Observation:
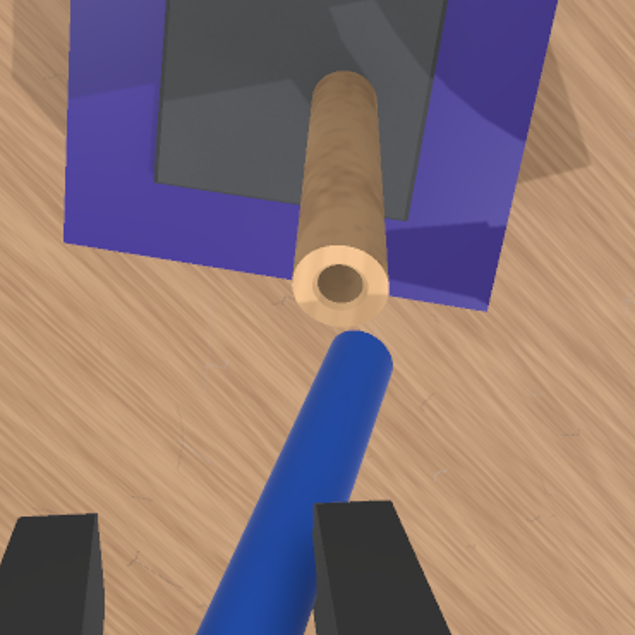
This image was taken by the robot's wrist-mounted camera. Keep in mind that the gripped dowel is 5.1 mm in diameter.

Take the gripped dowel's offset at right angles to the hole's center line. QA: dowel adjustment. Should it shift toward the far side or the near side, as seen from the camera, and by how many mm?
Far side, 14.9 mm
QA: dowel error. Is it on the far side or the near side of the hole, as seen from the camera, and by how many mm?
Near side, 14.9 mm
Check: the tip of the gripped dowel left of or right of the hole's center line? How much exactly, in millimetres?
right, 2.1 mm
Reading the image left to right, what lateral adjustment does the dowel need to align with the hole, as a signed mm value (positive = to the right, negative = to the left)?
-2.1 mm
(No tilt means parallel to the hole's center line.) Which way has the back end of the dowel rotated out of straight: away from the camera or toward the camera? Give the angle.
Toward the camera, 4°
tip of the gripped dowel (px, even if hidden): [362, 354]
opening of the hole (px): [340, 286]
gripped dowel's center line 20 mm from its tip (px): [283, 553]
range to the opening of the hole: 10.7 cm
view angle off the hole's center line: 36 deg
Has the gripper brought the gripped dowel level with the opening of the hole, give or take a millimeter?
no
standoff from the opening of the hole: 29.4 mm
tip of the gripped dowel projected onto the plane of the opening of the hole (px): [359, 175]
